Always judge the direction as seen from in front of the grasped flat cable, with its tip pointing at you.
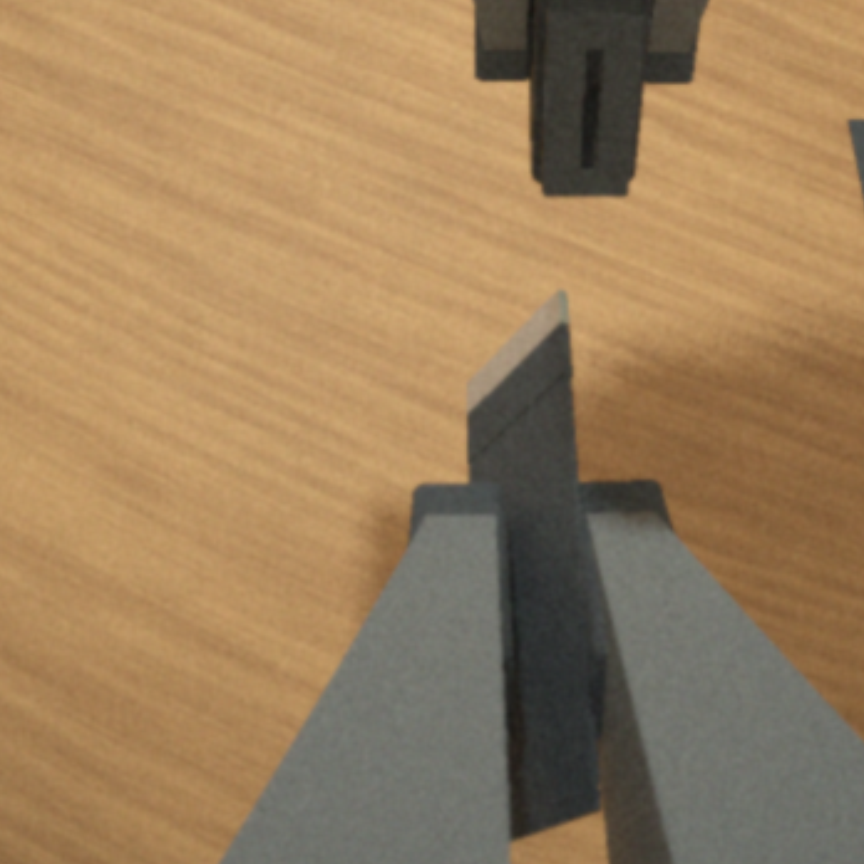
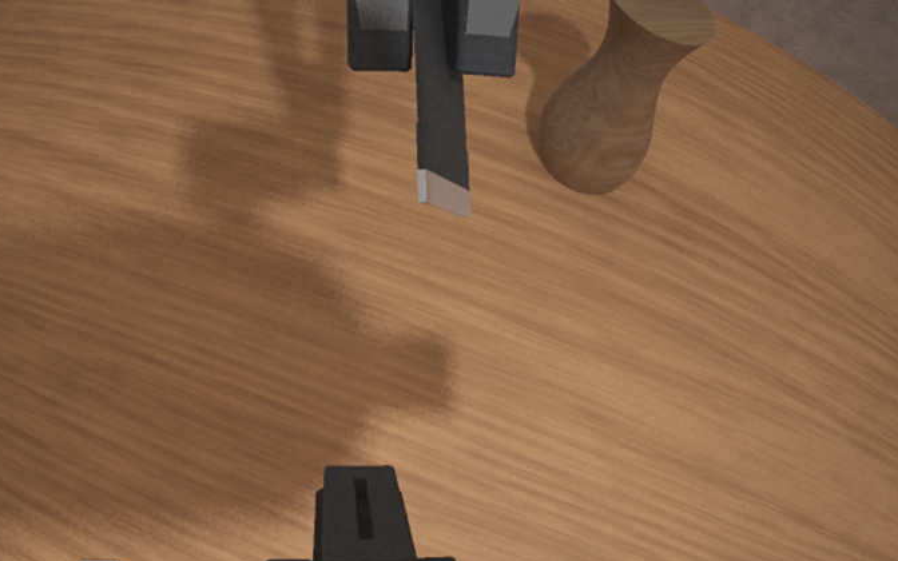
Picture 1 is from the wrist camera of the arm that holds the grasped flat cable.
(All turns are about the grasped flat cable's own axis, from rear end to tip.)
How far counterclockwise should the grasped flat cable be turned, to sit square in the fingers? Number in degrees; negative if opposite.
-30
